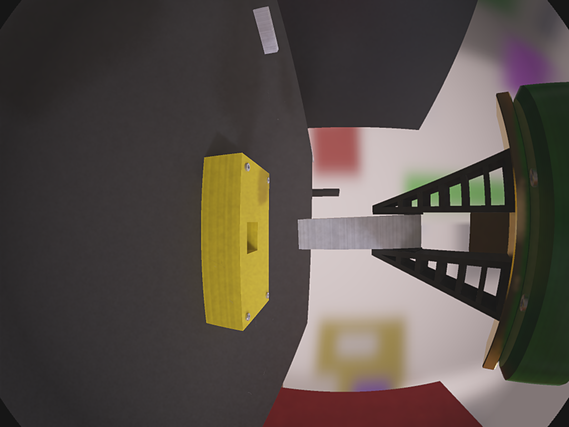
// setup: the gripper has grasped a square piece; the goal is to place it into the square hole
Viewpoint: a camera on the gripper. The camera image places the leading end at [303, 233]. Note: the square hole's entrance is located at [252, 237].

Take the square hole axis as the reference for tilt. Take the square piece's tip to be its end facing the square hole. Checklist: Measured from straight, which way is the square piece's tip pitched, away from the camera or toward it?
The tip is pitched 13° away from the camera.

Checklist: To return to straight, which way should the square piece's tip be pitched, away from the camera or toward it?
The tip should be pitched 13° toward the camera.

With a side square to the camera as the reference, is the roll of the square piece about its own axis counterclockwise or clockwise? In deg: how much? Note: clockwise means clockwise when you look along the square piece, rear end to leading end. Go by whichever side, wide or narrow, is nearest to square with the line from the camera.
Counterclockwise, 5°

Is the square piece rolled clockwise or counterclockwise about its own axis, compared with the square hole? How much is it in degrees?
Counterclockwise, 2°
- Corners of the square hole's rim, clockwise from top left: [247, 221], [257, 221], [257, 250], [247, 254]
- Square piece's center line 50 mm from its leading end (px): [409, 230]
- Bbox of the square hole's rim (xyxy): [247, 221, 257, 254]
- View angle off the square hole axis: 69°
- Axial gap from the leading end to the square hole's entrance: 25.7 mm
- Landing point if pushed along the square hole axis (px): [253, 232]
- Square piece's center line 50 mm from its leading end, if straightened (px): [404, 233]
